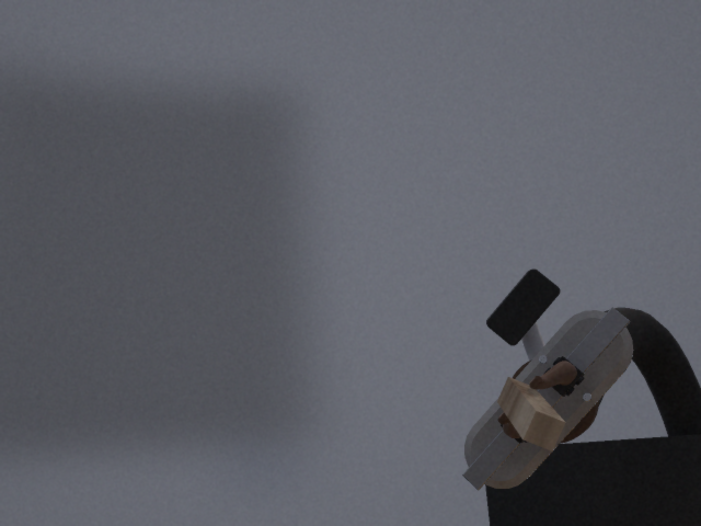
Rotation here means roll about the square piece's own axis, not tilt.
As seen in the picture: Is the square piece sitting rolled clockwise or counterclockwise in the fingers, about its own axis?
counterclockwise
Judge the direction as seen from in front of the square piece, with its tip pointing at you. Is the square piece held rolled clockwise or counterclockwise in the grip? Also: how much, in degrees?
17° counterclockwise
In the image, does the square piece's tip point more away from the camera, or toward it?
toward
